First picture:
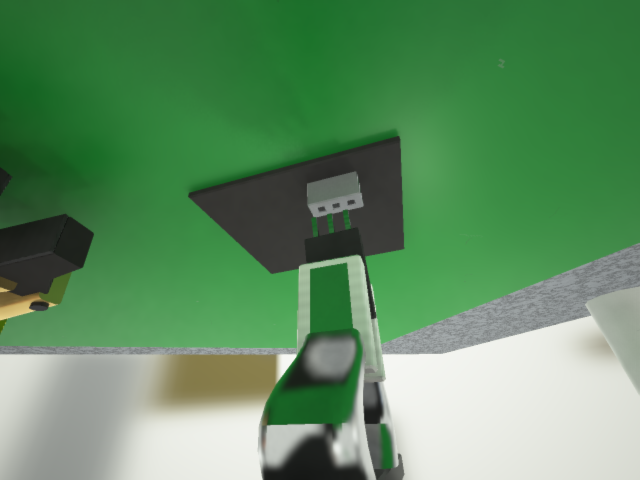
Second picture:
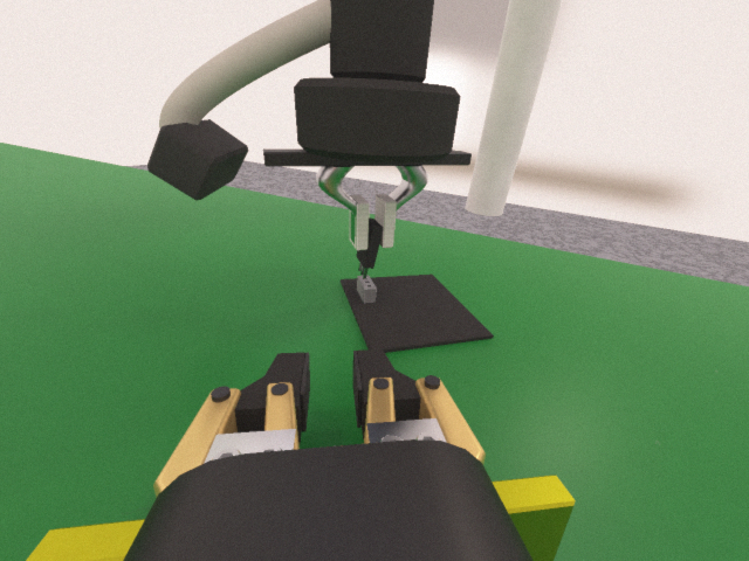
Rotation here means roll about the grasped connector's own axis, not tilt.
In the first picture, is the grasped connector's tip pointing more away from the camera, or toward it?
Away
